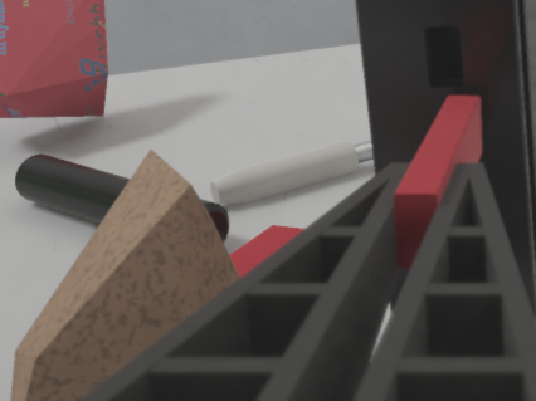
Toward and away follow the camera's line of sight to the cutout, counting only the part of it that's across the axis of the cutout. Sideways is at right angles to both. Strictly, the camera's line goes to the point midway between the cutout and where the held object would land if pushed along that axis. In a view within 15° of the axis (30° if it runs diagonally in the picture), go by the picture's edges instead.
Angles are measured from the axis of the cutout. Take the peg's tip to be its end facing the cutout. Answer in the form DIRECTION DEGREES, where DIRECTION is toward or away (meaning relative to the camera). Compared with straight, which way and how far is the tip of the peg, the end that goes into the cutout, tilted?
away 2.8

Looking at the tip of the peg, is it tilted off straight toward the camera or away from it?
Away

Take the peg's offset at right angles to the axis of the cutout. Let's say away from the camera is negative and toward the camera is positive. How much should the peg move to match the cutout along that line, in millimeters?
+8 mm

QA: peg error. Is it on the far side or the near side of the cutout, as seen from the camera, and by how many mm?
Far side, 8 mm

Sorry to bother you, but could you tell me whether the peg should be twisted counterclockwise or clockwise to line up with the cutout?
Counterclockwise

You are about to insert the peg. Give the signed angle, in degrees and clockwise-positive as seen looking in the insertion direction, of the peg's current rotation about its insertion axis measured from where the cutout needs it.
+2.3°

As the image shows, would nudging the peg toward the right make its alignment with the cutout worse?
Yes

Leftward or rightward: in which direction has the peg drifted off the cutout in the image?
Rightward

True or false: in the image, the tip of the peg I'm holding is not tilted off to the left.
True
